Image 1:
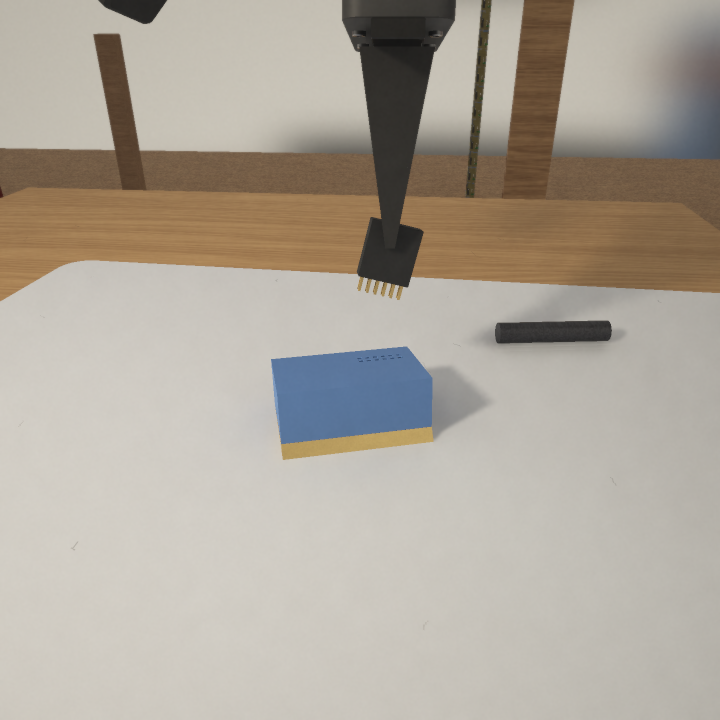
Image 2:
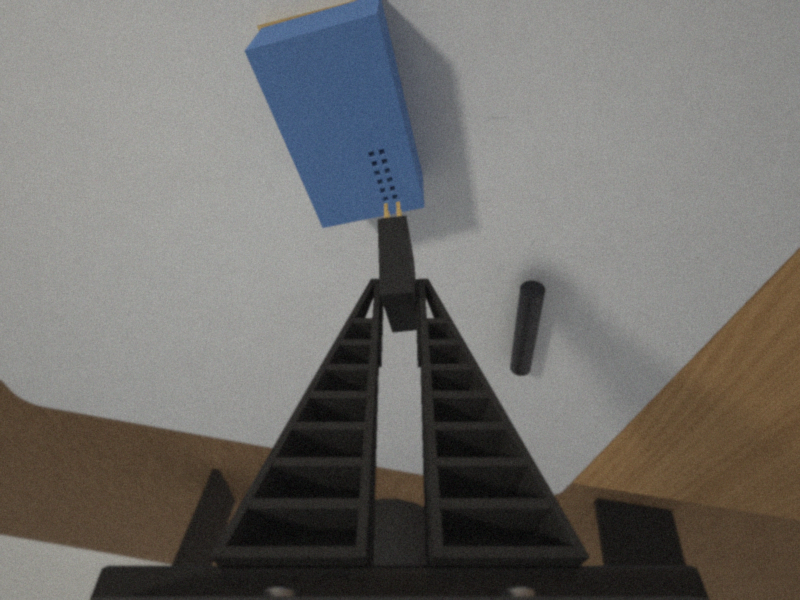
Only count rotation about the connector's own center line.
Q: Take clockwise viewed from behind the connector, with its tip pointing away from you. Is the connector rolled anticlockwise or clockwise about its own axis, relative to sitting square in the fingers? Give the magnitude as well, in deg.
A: 7.1 degrees anticlockwise

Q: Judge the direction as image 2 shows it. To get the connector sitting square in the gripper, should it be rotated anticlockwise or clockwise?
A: Clockwise

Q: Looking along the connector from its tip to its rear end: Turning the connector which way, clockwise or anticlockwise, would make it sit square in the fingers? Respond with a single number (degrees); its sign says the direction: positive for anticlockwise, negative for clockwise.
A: 7.1
